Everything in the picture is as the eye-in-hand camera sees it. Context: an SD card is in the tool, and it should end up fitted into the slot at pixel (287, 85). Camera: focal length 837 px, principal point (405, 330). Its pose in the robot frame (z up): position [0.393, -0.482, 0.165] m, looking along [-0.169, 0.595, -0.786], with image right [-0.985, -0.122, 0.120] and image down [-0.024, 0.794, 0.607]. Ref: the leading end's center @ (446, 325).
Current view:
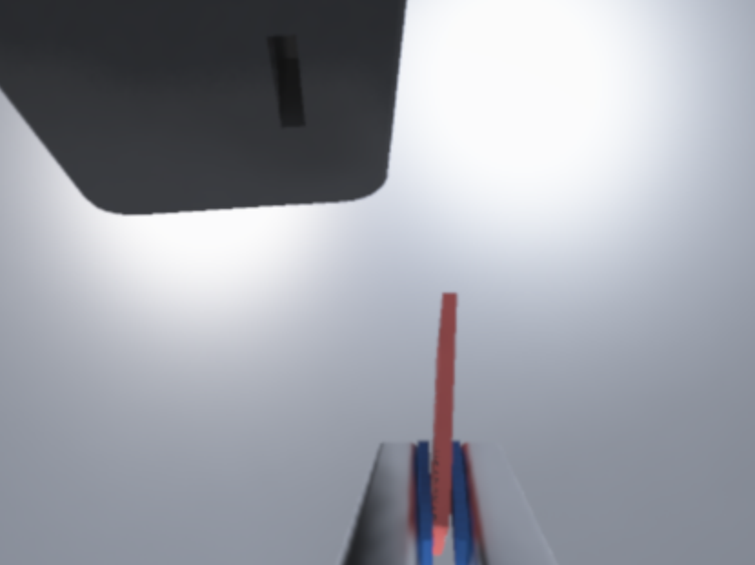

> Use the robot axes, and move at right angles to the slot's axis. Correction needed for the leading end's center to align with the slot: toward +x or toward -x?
+x
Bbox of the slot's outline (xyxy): [266, 34, 305, 127]
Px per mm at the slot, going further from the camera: 3.6

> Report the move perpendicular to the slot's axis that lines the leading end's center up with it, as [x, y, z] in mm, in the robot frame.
[21.2, -2.9, 4.5]
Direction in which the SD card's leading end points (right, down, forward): [0.06, -0.92, 0.38]

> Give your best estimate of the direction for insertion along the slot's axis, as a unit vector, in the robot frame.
[0.08, -0.62, -0.78]

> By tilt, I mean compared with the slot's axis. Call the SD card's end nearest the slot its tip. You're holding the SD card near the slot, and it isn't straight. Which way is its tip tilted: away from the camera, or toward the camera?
away
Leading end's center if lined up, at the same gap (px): (305, 325)

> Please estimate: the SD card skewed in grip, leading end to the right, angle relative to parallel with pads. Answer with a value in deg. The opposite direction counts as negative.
3.2
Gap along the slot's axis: 37.3 mm

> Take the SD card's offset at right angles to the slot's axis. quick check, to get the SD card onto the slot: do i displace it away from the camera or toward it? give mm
toward the camera, 8.4 mm

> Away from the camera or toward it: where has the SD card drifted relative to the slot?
Away from it

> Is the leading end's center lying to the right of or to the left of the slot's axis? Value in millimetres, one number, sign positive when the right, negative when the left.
20.2

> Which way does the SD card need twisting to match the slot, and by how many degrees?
Clockwise, 3.6°

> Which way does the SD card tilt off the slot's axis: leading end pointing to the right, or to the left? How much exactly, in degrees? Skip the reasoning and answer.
9.0° right

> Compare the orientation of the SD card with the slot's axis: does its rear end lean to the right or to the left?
Left
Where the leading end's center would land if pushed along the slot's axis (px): (420, 102)
